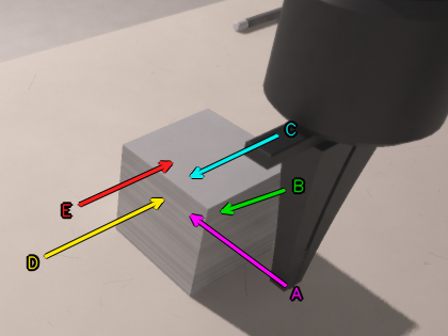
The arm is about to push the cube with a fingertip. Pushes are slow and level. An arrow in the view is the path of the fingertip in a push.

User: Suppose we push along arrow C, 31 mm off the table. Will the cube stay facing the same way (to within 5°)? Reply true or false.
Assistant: false
